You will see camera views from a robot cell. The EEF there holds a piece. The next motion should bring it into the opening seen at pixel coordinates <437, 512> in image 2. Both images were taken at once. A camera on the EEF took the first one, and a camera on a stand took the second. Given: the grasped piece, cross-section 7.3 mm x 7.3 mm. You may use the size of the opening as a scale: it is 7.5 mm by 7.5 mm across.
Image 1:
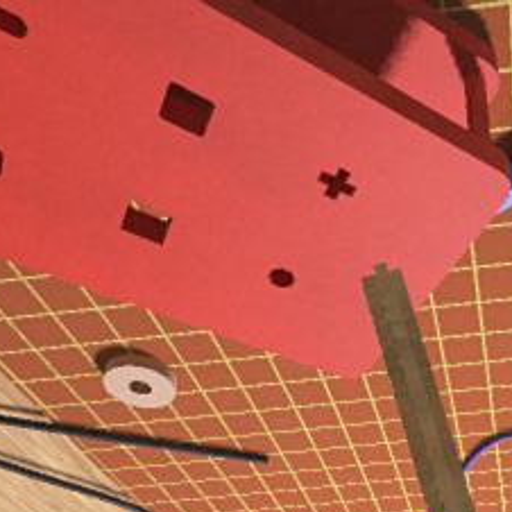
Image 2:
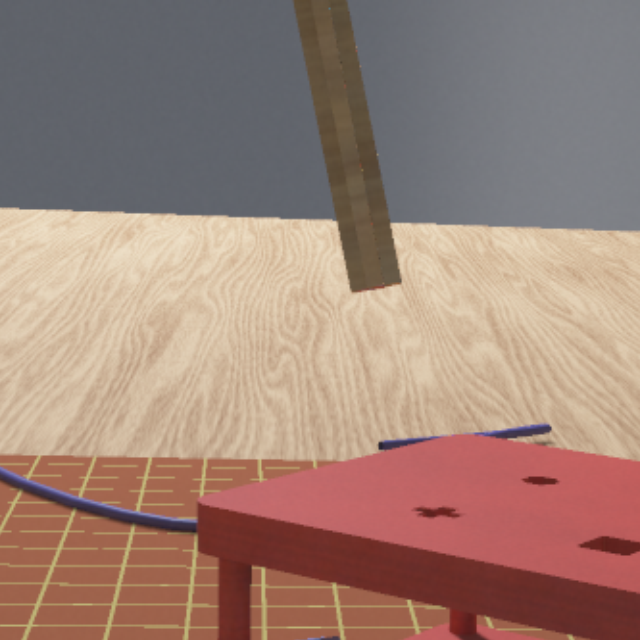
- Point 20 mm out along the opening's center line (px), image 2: (442, 378)
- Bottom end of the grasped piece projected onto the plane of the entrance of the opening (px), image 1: (380, 149)

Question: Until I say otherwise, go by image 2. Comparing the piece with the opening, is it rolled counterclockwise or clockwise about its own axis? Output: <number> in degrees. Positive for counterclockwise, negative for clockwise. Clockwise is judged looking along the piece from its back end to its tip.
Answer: +35
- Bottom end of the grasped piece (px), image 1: (381, 276)
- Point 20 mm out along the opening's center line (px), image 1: (334, 255)

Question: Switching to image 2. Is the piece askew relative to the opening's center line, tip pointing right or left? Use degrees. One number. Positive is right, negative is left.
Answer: +13

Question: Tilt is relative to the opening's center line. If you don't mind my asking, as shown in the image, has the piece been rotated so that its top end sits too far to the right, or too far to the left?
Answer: Its top end sits 13° too far to the left.
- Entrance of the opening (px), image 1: (336, 184)

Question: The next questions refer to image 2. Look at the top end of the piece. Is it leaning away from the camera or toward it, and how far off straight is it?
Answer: Away from the camera, 9 degrees
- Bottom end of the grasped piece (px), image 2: (376, 288)
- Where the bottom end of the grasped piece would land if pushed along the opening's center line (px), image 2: (370, 521)
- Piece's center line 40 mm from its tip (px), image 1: (441, 477)
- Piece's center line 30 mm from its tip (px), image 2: (334, 72)

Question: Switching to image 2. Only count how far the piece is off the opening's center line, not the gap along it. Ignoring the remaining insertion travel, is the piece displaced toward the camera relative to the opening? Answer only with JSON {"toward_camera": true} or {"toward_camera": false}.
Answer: {"toward_camera": true}

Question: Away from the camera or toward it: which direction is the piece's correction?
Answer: Away from the camera.

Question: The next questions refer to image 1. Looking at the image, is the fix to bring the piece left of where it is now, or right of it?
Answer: The fix is to bring it left.

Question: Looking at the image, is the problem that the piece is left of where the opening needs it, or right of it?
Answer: It's right of it.

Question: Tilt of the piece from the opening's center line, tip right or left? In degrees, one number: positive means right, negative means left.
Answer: -14
